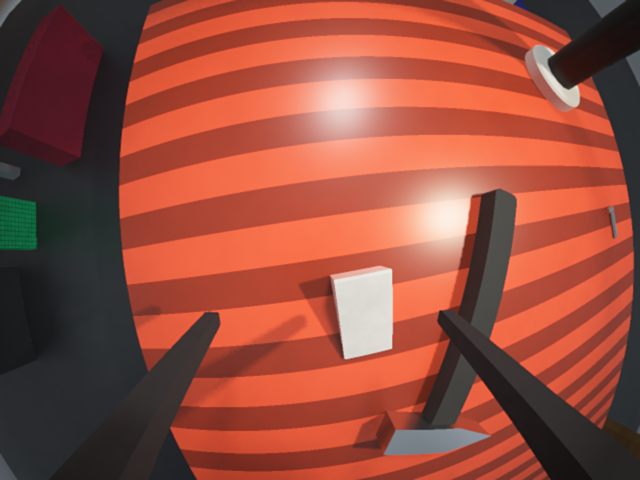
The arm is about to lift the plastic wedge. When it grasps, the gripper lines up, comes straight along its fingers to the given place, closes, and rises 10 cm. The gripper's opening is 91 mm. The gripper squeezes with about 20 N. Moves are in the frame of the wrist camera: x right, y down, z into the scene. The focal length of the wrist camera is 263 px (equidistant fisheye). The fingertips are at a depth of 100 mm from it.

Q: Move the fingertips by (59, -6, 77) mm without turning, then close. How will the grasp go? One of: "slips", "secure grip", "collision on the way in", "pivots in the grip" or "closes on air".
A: collision on the way in

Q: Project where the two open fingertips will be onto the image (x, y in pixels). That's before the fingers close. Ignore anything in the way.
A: (347, 277) and (463, 274)

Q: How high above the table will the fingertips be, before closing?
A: 2 mm

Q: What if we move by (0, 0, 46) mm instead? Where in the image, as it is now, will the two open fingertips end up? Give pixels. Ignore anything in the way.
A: (249, 295) and (406, 294)

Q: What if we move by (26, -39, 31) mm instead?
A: (291, 225) and (458, 228)

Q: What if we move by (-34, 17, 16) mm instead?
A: (173, 335) and (354, 343)

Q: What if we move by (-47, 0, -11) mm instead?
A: (116, 312) and (328, 329)
